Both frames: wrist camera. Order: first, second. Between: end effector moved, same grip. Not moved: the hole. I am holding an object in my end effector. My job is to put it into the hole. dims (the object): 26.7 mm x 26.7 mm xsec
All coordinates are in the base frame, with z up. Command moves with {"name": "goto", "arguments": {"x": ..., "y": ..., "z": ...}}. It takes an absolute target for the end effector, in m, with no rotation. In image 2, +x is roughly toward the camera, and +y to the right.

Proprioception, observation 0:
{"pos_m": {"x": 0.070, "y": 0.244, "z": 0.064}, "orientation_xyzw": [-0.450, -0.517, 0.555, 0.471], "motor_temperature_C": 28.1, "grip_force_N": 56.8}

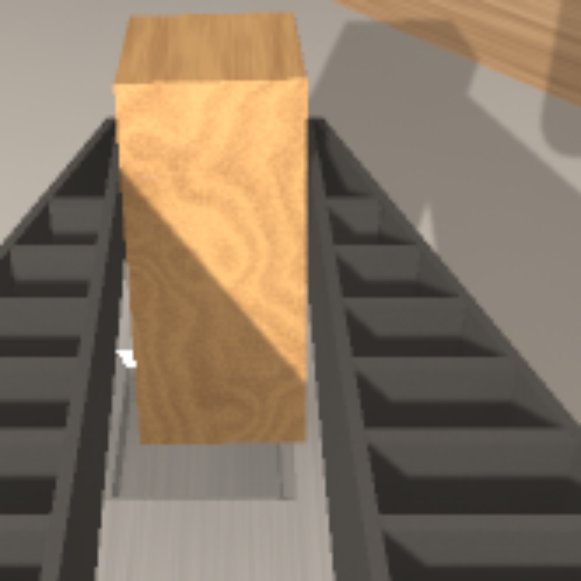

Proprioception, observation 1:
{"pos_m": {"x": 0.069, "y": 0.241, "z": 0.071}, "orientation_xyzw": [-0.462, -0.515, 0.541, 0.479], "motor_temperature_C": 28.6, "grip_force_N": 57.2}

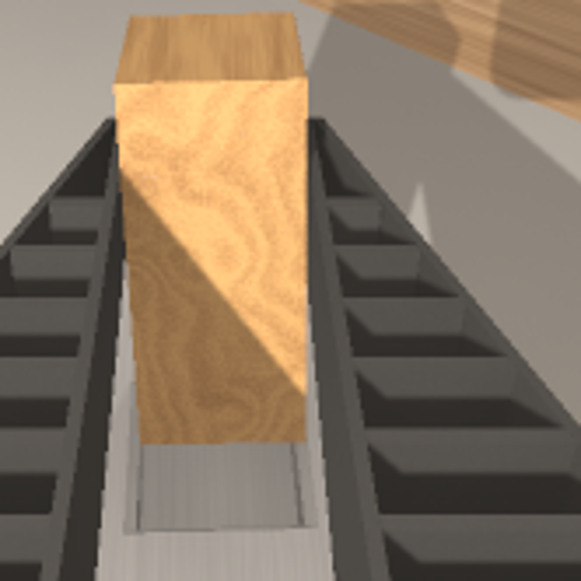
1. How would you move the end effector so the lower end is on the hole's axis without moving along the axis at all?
{"name": "goto", "arguments": {"x": 0.072, "y": 0.241, "z": 0.071}}
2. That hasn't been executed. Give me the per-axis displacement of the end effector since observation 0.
{"x": -0.001, "y": -0.003, "z": 0.007}
